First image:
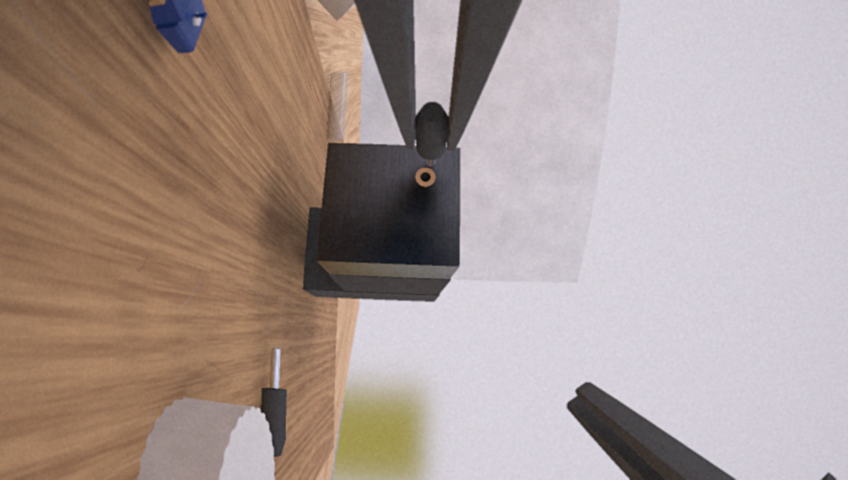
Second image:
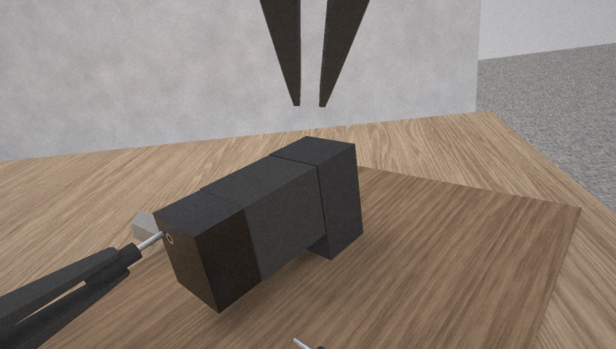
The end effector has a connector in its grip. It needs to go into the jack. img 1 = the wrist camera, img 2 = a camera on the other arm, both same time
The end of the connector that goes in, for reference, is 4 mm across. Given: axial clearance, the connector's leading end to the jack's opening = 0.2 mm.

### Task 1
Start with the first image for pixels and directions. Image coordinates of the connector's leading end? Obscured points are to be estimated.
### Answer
[430, 162]
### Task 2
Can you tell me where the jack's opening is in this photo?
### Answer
[425, 177]
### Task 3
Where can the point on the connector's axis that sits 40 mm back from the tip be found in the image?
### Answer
[432, 121]
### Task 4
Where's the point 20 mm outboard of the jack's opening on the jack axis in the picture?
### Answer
[428, 157]
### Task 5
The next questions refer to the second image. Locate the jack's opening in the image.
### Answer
[169, 238]
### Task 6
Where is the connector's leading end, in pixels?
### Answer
[163, 233]
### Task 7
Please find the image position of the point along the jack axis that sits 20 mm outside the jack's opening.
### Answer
[137, 256]
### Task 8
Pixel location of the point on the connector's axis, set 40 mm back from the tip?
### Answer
[99, 273]
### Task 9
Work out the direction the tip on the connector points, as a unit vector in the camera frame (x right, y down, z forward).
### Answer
[0.63, -0.46, 0.63]
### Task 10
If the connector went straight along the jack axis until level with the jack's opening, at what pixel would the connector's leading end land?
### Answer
[163, 233]
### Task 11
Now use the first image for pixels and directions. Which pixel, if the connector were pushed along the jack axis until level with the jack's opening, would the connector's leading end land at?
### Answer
[430, 162]
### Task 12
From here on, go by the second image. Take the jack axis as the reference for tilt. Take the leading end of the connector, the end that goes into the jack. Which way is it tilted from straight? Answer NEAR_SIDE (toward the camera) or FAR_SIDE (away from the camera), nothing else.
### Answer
FAR_SIDE
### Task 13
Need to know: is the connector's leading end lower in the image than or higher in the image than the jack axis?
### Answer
higher
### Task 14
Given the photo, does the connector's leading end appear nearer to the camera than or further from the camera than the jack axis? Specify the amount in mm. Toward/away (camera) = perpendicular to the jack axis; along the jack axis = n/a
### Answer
further, 5 mm
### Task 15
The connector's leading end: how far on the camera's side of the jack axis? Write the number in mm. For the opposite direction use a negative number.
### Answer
-5
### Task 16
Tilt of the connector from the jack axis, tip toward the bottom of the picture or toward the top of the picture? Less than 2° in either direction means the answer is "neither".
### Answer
up
